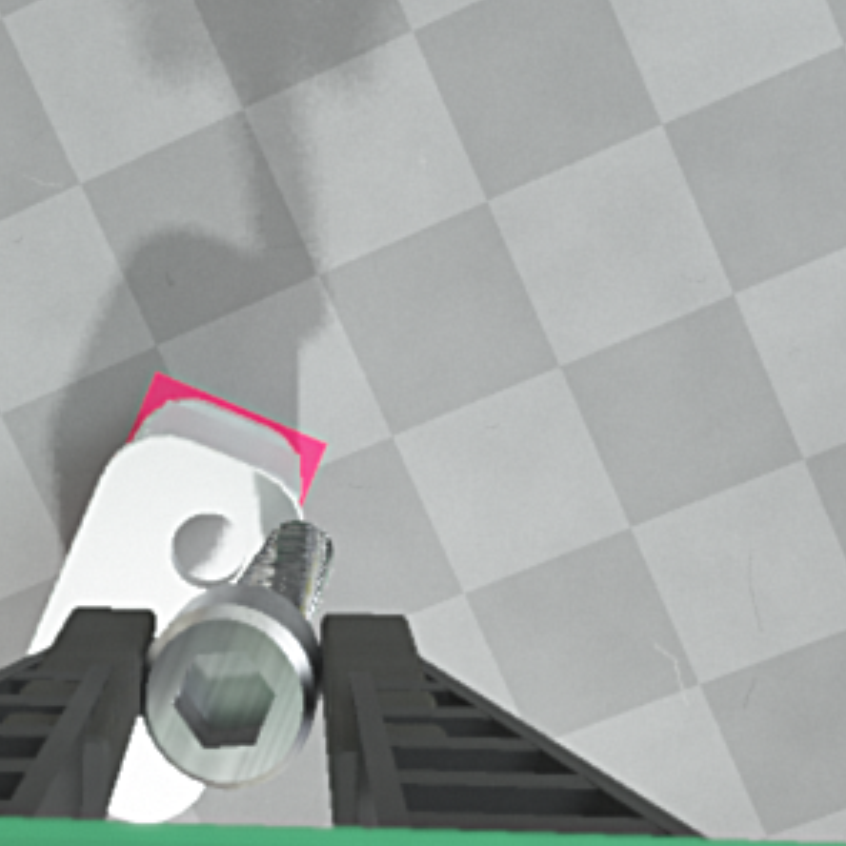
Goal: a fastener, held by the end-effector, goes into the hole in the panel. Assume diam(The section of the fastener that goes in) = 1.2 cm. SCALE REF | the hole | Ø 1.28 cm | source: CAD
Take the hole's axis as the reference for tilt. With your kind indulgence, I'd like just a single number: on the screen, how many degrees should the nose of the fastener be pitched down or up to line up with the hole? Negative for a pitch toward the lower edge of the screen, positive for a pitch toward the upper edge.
+3°
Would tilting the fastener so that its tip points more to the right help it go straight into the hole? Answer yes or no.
no
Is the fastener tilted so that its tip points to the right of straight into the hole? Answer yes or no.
yes
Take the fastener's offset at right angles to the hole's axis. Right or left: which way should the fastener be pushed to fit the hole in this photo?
It should be pushed to the left.
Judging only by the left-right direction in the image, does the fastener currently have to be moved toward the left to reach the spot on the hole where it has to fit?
Yes
